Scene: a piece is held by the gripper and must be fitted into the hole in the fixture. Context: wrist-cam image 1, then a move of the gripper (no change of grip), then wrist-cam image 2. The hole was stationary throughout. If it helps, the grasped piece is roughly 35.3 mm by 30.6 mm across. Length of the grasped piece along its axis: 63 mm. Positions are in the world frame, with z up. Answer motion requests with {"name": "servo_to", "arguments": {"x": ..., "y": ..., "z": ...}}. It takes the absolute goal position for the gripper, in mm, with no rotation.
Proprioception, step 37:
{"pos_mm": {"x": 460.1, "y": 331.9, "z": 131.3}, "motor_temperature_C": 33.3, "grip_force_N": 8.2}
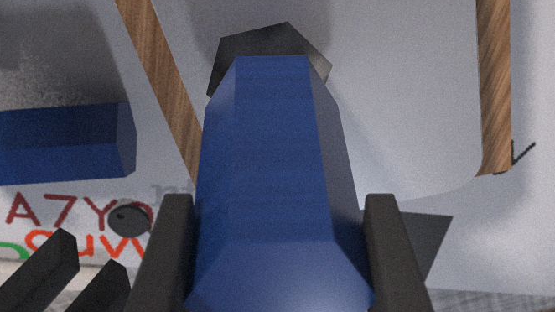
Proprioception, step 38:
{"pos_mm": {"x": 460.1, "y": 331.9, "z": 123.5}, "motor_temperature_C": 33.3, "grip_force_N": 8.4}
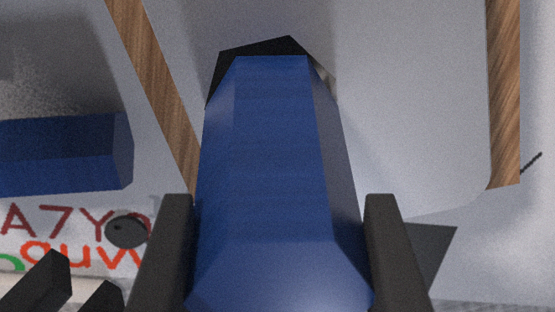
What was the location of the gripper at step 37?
{"x": 460.1, "y": 331.9, "z": 131.3}
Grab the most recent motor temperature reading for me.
33.3 C
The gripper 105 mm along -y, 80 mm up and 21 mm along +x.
{"name": "servo_to", "arguments": {"x": 481.1, "y": 226.9, "z": 203.5}}
